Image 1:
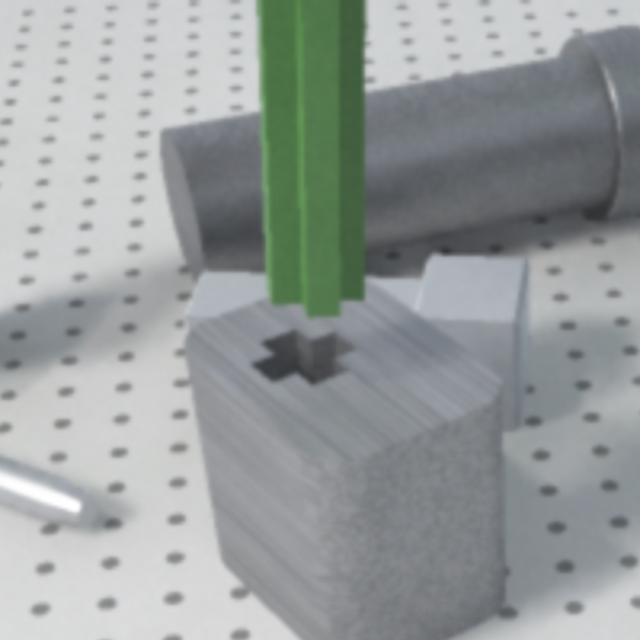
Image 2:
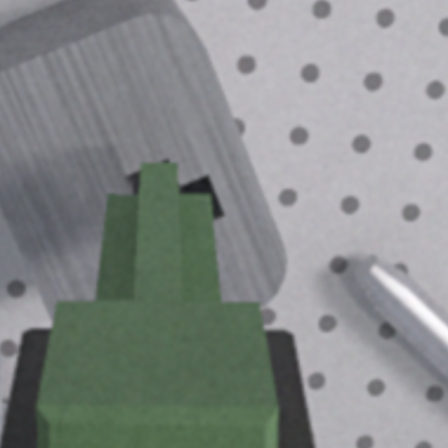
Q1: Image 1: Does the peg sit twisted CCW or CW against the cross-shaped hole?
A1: It sits twisted 22° CW.
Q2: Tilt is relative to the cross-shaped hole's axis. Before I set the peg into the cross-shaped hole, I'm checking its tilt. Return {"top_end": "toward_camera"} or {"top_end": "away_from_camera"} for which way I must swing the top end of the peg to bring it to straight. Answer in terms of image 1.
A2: {"top_end": "toward_camera"}
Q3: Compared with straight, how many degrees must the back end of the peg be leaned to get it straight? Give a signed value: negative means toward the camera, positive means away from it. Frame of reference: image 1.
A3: -2°
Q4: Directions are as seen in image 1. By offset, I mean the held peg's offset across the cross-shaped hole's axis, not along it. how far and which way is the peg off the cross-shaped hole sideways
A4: 3 mm right
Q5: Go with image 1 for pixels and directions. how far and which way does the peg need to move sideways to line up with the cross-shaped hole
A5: 3 mm left
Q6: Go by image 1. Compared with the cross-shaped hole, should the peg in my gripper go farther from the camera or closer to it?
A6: It should go farther from the camera.
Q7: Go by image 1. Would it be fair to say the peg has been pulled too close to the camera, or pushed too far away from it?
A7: pulled
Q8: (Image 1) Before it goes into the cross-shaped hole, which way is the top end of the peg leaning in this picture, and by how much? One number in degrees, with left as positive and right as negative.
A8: -5°
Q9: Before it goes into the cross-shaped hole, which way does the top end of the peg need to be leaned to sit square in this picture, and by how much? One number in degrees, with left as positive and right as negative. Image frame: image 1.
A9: 5°
